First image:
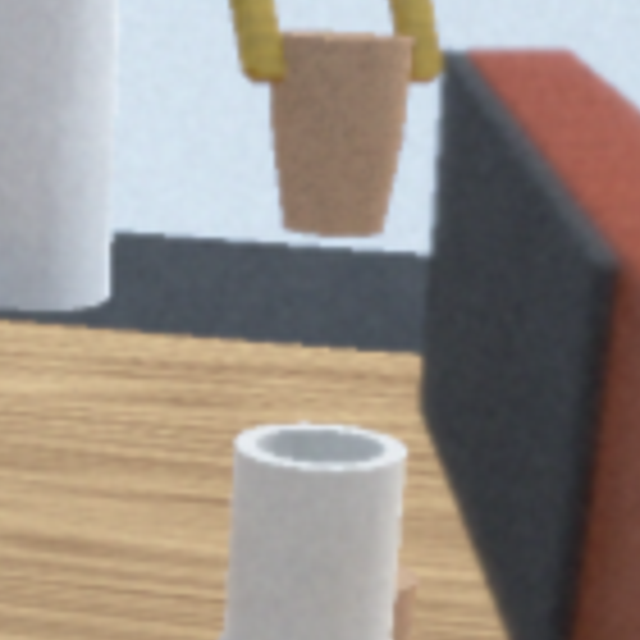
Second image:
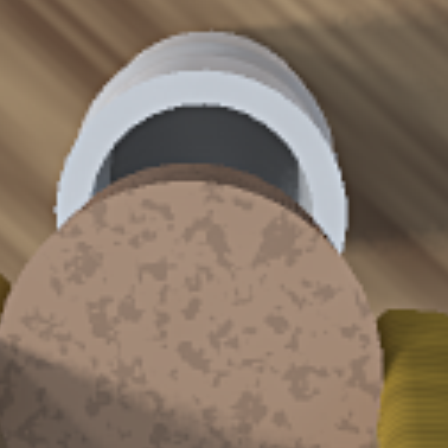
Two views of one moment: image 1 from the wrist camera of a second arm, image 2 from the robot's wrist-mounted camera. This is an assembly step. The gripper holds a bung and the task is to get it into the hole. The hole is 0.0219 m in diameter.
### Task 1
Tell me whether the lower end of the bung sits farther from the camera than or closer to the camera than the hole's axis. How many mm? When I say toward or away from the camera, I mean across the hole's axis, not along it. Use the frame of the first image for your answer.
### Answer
0 mm
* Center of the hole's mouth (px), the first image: (320, 445)
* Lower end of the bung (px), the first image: (332, 229)
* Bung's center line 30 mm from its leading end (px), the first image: (341, 45)
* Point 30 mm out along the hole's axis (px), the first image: (331, 268)
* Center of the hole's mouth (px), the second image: (200, 215)
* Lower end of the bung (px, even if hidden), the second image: (195, 280)
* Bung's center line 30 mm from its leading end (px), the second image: (187, 369)
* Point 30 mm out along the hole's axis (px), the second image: (196, 266)
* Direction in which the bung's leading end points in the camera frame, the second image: [0.03, -0.06, 1.00]
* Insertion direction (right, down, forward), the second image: [0.03, -0.06, 1.00]
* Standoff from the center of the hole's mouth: 36 mm
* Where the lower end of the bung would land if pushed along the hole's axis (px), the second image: (201, 215)
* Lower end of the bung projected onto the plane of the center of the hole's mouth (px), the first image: (320, 445)
